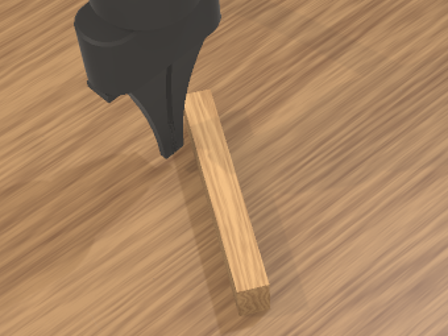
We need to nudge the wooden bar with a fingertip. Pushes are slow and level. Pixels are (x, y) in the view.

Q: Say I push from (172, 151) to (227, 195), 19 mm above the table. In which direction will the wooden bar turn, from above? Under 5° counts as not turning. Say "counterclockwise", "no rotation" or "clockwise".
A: clockwise
